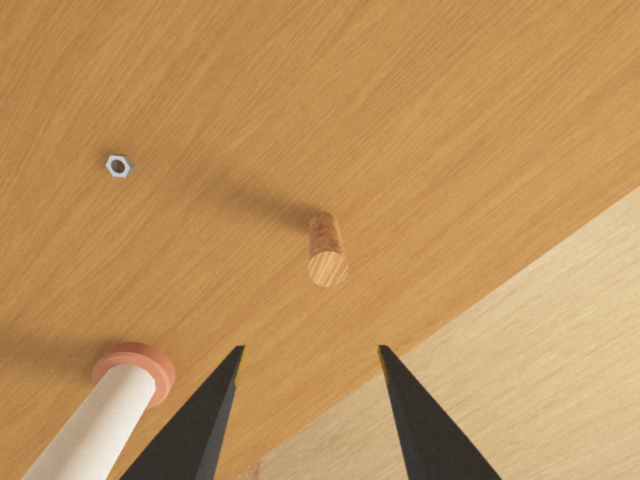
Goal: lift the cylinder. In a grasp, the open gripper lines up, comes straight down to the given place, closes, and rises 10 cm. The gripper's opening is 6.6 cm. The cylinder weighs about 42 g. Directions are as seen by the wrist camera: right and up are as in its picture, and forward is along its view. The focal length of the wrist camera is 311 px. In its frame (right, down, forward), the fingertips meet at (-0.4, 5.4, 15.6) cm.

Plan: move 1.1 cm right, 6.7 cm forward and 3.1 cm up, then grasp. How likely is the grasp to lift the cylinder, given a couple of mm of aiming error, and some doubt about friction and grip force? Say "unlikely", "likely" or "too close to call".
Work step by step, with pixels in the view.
Open fingertips: (283, 272) and (375, 272)
Their height above the table: 10.9 cm
Way in: clear.
Between the pads: nothing. They close 0.7 cm short of it.
Answer: unlikely

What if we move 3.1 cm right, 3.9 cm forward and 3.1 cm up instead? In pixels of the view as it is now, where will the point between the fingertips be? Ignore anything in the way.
(362, 277)

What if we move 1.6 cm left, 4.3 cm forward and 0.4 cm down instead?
(288, 331)

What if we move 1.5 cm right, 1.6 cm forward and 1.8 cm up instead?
(339, 305)

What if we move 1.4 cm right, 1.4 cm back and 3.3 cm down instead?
(341, 430)

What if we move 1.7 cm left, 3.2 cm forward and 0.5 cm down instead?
(285, 337)

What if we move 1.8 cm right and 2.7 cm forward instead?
(344, 332)

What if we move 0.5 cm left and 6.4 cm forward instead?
(306, 316)

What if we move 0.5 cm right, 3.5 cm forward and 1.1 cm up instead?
(322, 310)
